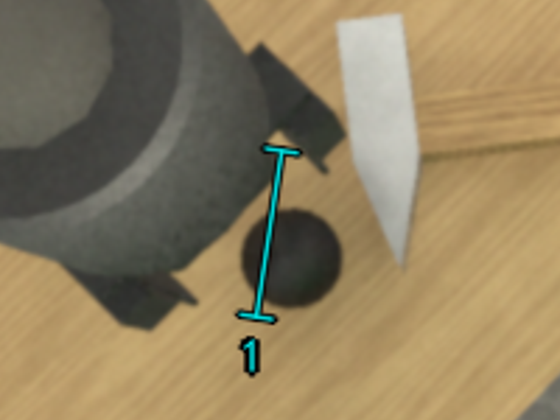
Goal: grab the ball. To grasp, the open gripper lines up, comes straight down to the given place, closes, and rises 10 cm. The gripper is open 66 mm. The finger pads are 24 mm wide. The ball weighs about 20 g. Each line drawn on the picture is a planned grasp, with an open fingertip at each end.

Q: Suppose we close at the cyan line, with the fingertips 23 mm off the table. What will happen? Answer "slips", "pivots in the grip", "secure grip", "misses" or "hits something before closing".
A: secure grip
